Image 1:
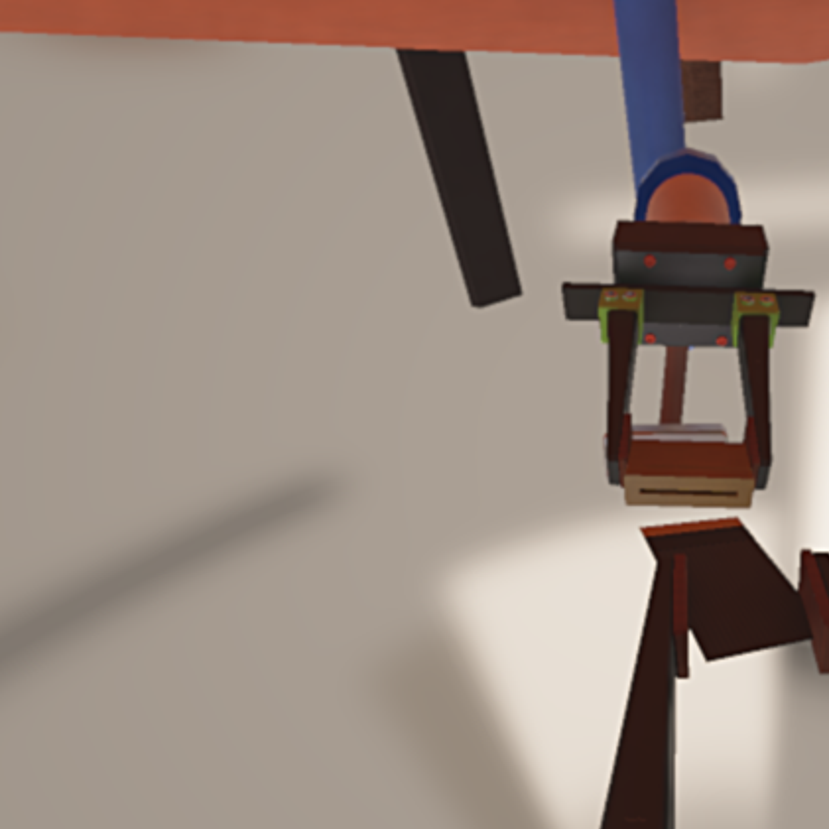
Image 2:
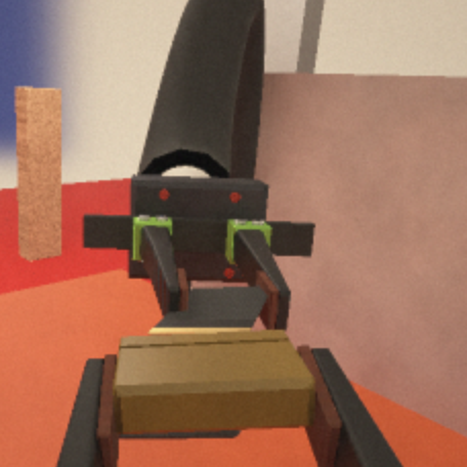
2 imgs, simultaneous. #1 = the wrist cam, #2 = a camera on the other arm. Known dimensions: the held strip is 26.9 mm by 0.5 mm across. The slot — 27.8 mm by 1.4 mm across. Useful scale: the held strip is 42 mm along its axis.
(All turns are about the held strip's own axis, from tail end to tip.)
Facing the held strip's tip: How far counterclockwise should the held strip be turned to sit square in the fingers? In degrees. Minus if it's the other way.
-10.8
